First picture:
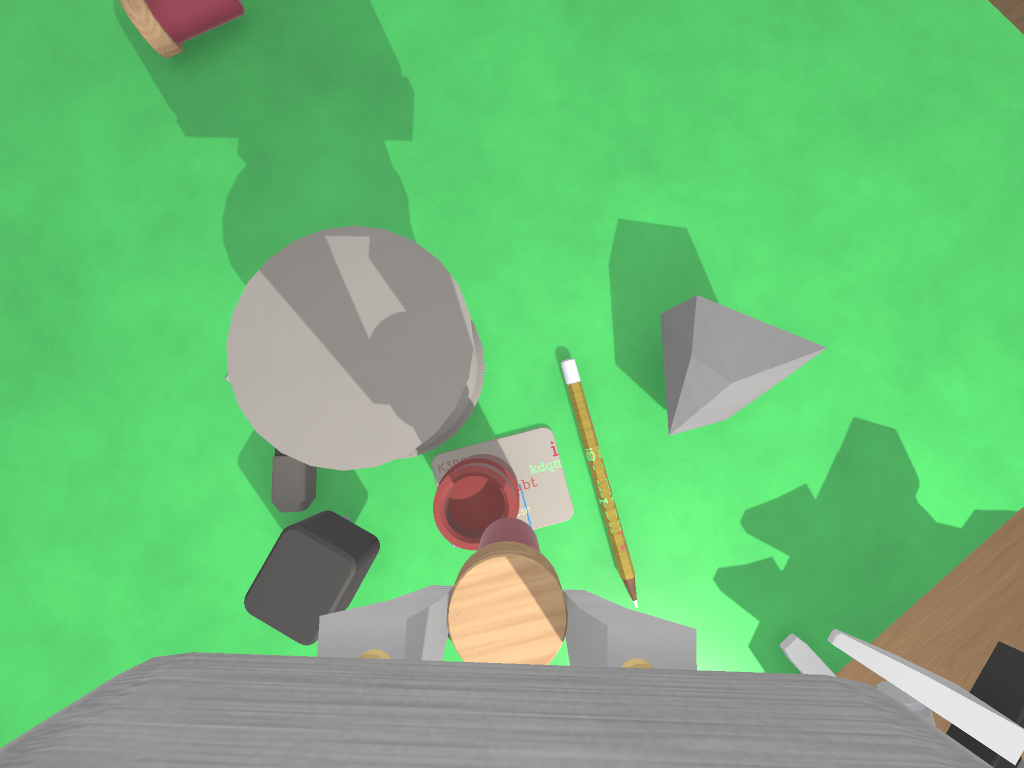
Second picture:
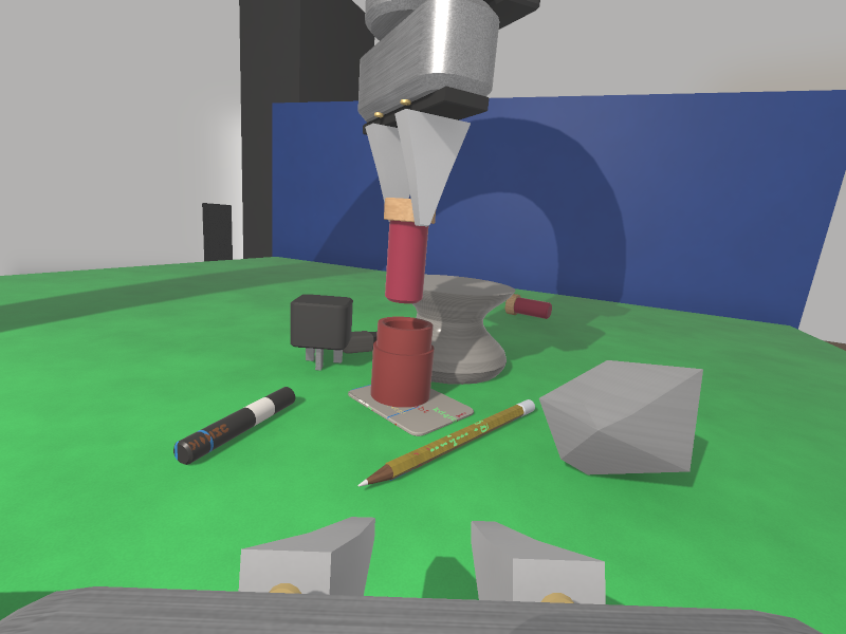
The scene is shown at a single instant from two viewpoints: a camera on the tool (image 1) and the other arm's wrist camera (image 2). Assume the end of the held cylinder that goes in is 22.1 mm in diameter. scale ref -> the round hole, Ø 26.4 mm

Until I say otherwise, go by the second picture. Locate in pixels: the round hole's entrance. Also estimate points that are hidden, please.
(405, 323)
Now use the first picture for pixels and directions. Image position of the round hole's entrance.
(474, 507)
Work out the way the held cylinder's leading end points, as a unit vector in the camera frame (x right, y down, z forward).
[0.01, 0.09, 1.00]
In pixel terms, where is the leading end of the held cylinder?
(509, 546)
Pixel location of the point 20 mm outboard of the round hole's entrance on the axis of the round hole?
(469, 518)
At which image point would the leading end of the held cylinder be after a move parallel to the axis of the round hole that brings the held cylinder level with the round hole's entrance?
(509, 533)
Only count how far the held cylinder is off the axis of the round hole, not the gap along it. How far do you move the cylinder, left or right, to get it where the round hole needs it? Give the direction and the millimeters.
15.1 mm left
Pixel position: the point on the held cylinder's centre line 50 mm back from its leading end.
(507, 604)
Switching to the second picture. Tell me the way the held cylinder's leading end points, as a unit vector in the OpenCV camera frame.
[-0.08, 0.97, 0.23]
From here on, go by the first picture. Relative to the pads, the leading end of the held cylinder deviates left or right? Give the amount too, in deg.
0 degrees
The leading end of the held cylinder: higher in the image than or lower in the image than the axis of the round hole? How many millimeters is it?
Lower, 10.6 mm
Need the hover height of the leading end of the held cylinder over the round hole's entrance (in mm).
18.3 mm
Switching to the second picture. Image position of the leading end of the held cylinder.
(403, 300)
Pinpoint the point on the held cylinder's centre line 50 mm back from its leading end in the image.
(410, 212)
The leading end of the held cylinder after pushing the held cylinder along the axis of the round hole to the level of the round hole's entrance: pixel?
(401, 330)
